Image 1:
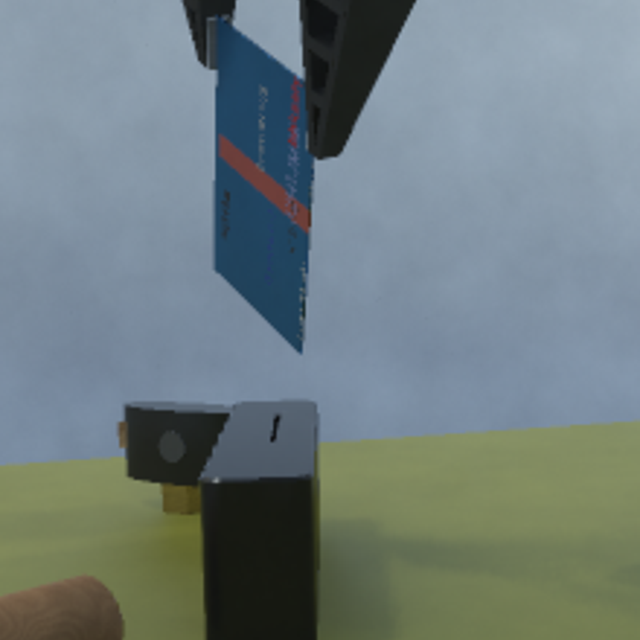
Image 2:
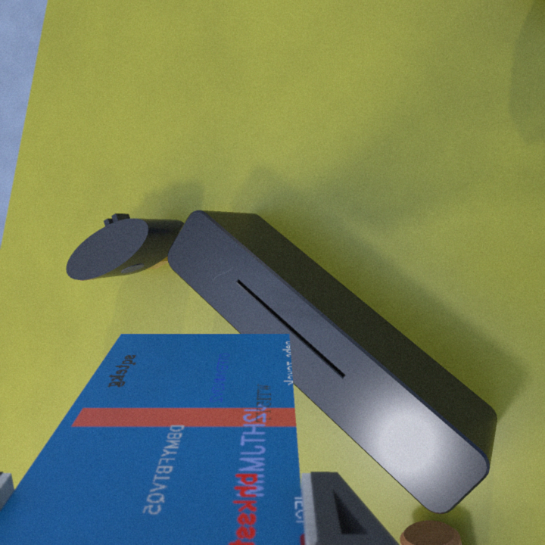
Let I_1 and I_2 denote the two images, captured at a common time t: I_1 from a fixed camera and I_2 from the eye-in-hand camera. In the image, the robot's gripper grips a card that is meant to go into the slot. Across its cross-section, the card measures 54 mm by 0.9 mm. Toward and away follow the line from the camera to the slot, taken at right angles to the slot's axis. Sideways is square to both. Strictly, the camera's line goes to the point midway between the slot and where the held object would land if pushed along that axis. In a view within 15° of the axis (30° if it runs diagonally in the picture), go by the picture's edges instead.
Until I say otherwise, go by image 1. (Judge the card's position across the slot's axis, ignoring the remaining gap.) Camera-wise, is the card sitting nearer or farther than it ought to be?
farther
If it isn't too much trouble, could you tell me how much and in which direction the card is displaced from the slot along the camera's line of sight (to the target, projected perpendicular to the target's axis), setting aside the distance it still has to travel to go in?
11.9 mm away from the camera
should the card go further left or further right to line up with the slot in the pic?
further right
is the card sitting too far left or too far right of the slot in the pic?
too far left
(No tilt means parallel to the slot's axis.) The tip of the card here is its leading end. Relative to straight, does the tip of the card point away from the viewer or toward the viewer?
away
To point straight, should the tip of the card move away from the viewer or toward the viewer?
toward
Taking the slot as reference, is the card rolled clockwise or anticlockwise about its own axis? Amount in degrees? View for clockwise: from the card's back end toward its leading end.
33° anticlockwise
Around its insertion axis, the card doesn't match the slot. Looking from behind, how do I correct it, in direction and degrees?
Clockwise by 33°
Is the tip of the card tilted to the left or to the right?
The tip is tilted to the left.
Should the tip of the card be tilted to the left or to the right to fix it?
The tip should be tilted to the right.
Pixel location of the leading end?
(256,310)
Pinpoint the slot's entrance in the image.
(275,427)
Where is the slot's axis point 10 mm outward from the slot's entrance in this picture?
(274,395)
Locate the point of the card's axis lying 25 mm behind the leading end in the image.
(258,241)
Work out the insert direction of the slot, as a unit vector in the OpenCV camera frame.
[0.01, 0.99, 0.16]
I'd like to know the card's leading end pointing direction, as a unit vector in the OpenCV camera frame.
[-0.10, 0.78, 0.61]
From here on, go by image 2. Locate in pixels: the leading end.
(205,334)
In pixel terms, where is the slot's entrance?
(288,326)
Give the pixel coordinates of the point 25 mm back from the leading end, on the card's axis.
(193,373)
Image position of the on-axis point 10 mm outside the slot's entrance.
(276,331)
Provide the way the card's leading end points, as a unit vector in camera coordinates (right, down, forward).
[0.00, -0.31, 0.95]
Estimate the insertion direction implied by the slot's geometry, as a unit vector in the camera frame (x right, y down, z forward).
[0.45, -0.08, 0.89]
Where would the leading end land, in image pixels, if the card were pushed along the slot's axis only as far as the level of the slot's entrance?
(258,317)
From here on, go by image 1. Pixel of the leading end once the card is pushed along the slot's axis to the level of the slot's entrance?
(259,422)
